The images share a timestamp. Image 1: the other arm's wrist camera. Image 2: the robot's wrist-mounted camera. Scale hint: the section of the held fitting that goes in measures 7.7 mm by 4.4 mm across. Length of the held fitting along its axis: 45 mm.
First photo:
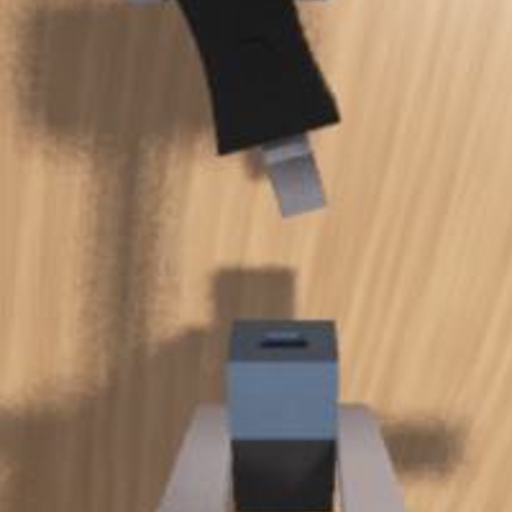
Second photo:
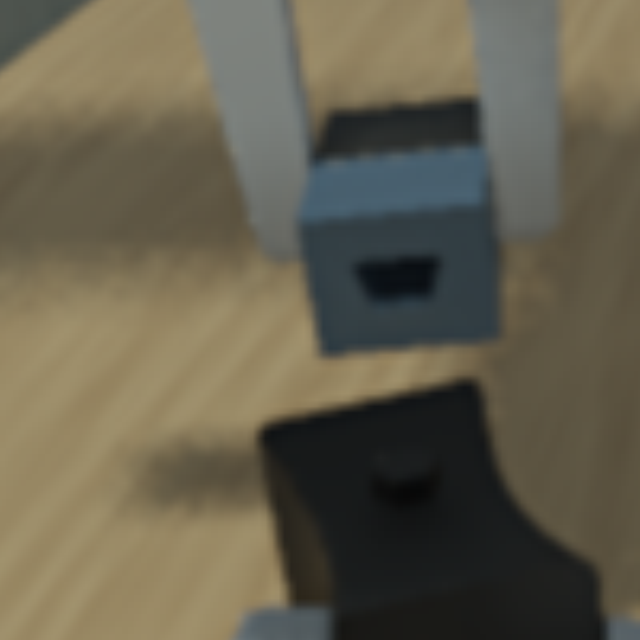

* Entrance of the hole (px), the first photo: (283, 340)
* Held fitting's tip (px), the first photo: (305, 208)
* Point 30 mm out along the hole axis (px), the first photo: (282, 168)
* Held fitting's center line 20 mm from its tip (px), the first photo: (269, 91)
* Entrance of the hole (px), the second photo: (399, 282)
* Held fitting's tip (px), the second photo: (349, 423)
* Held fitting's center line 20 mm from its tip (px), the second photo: (398, 529)
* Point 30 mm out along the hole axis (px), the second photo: (378, 429)
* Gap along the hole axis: 22.5 mm
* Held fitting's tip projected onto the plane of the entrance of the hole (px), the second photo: (367, 314)
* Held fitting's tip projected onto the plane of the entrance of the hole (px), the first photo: (304, 331)

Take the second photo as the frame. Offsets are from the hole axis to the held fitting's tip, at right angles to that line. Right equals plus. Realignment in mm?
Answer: 2.6 mm

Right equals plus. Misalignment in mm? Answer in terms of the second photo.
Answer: -2.6 mm

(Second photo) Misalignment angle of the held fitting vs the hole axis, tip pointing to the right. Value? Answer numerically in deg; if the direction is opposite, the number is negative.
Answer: -15

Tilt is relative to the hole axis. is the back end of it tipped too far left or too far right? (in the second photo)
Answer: right

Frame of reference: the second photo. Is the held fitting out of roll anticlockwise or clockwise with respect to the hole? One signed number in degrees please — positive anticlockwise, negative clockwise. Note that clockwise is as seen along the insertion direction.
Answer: 0

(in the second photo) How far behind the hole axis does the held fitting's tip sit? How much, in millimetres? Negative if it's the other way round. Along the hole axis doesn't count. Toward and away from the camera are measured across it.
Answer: 4.0

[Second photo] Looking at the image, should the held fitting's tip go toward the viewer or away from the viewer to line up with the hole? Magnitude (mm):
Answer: 4.0 mm toward

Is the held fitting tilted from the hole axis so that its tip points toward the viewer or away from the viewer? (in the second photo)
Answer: Away

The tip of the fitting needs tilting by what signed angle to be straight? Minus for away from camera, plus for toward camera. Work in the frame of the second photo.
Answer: +5°
